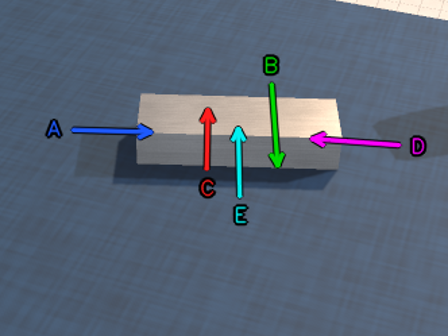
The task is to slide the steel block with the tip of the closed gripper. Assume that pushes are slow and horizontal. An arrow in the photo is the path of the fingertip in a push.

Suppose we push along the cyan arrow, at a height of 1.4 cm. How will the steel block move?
It slides along with almost no turn.
